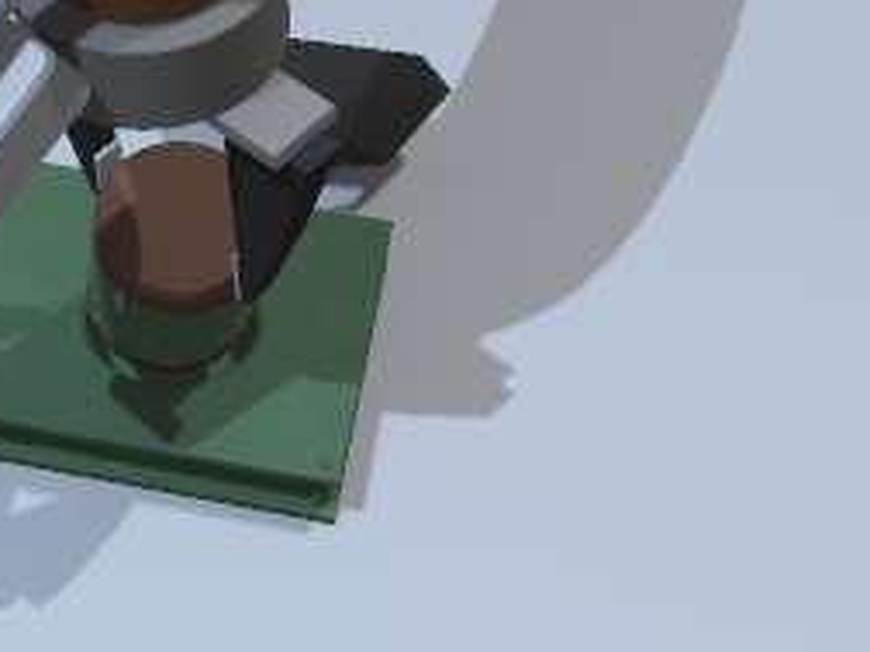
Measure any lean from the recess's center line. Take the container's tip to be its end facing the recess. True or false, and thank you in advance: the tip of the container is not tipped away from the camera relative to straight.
False

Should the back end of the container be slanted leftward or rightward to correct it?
It should be slanted leftward.

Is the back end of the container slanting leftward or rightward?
It slants rightward.

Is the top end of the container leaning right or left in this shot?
Right.
